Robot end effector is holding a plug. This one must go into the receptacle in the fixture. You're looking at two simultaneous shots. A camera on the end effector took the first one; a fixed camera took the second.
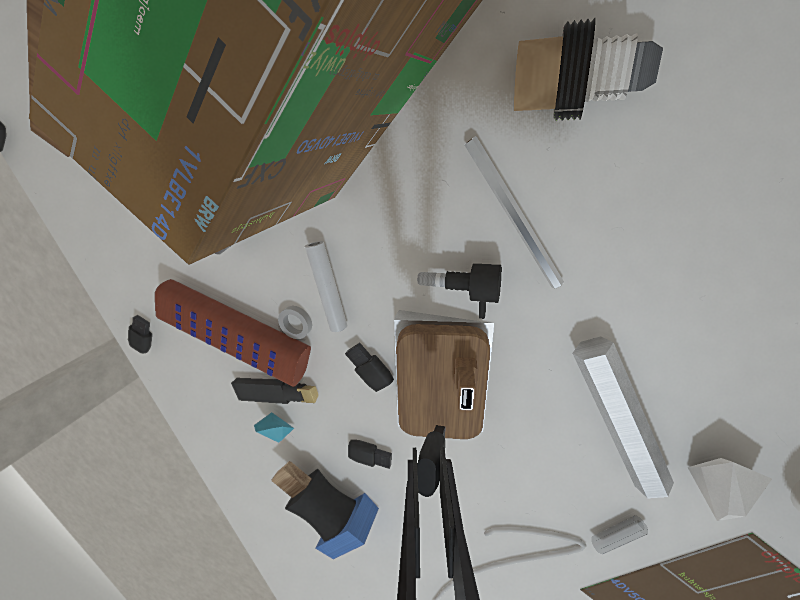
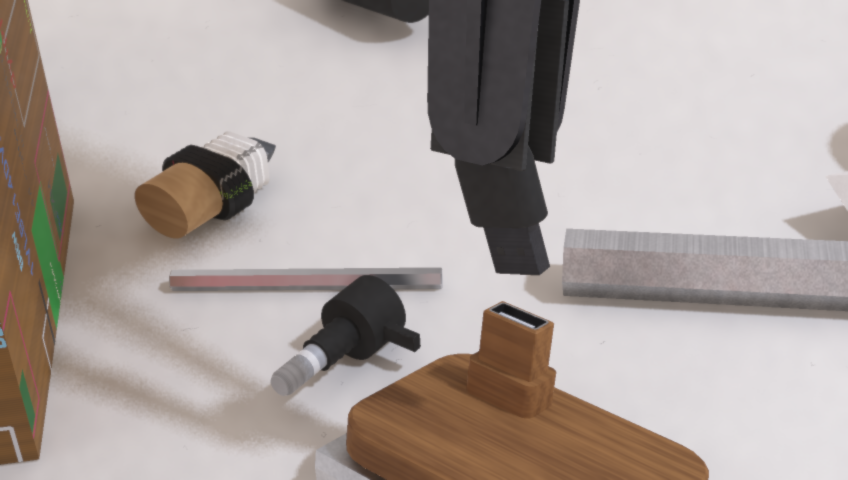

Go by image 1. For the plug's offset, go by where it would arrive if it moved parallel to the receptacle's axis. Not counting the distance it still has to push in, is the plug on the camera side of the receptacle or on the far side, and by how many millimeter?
On the far side, 6.9 mm.

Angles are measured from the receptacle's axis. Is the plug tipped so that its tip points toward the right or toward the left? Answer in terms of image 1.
Its tip points toward the right.

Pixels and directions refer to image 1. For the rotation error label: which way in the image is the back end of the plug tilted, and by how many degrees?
Left, 8.4°

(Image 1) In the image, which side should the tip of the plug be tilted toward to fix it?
Left

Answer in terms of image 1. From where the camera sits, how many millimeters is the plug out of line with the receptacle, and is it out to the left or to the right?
13.1 mm, to the left

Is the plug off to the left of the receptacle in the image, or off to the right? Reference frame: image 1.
It's off to the left.

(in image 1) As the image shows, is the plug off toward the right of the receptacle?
No

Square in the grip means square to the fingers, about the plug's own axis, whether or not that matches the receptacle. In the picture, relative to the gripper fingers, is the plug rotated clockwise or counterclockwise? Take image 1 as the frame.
It's rotated clockwise.

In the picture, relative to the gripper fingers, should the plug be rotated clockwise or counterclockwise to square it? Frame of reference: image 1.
It should be rotated counterclockwise.

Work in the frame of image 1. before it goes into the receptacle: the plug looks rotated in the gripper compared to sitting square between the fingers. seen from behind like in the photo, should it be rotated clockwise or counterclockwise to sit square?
counterclockwise

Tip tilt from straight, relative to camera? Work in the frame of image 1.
18.7° away from the camera.
